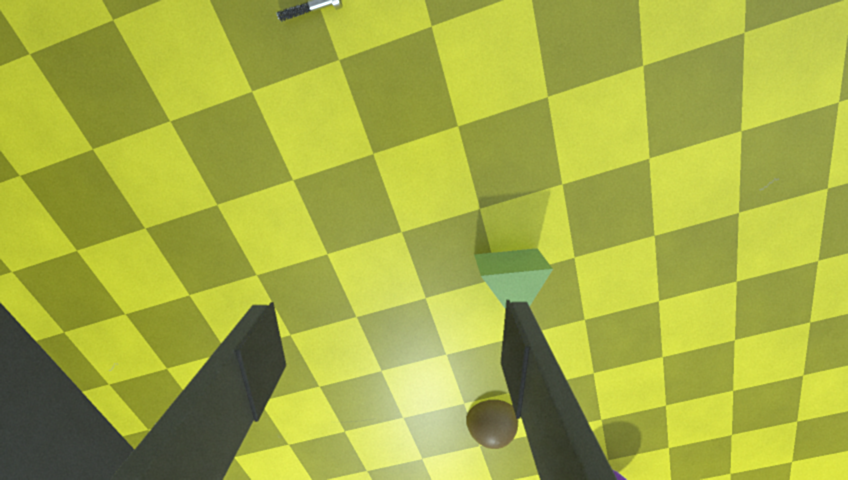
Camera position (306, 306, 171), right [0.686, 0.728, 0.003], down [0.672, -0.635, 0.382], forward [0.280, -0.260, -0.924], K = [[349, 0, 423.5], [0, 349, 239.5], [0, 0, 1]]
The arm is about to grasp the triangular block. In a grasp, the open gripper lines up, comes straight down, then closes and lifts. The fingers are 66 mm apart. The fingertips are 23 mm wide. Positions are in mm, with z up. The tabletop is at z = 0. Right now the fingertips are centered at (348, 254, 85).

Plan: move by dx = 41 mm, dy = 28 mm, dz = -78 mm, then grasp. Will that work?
Yes
